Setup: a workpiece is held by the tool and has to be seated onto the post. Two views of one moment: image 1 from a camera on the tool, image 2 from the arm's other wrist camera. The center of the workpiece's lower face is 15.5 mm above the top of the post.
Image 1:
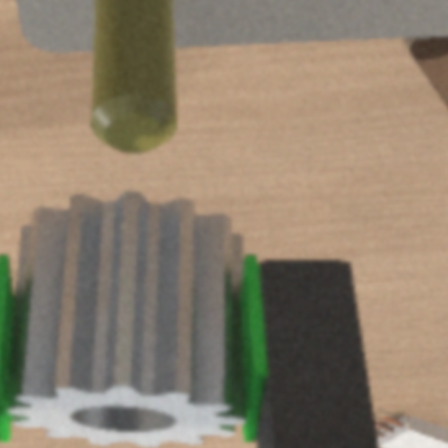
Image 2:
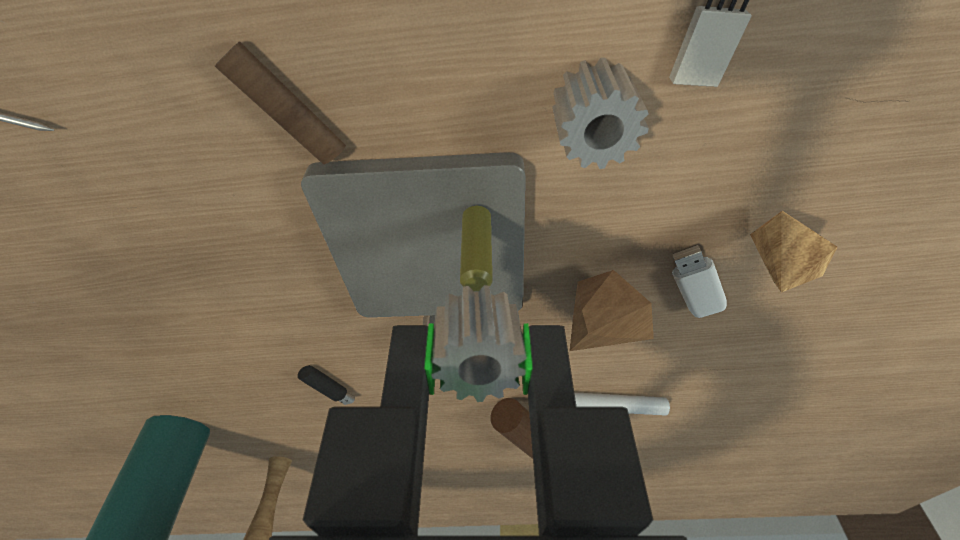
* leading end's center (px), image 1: (132, 237)
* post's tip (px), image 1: (134, 134)
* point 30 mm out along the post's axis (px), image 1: (134, 335)
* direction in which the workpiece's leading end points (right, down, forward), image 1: [0.05, -0.88, 0.47]
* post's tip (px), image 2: (476, 284)
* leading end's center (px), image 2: (476, 318)
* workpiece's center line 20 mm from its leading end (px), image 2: (479, 364)
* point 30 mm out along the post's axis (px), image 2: (475, 360)
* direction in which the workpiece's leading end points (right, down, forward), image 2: [-0.05, -0.57, 0.82]
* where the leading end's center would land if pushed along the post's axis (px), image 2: (476, 282)
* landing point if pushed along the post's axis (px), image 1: (132, 140)
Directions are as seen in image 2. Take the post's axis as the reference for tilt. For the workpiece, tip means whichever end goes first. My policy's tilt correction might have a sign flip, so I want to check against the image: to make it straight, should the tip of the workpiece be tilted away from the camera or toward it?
The tip should be tilted toward the camera.
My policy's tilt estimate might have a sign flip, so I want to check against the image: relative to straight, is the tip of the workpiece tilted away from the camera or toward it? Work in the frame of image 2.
The tip is tilted away from the camera.
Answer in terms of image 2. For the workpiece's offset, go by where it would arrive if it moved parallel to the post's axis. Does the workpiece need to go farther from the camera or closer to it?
Farther from the camera, by 1.2 mm.
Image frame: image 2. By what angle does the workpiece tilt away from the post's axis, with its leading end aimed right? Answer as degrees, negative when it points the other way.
-2.5
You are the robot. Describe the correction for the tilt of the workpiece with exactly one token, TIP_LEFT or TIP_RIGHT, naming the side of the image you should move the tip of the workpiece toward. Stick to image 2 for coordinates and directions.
TIP_RIGHT
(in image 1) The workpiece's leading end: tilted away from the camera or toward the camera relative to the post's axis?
toward
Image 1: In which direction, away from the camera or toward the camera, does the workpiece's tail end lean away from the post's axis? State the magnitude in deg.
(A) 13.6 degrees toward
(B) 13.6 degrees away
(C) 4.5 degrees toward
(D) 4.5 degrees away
B
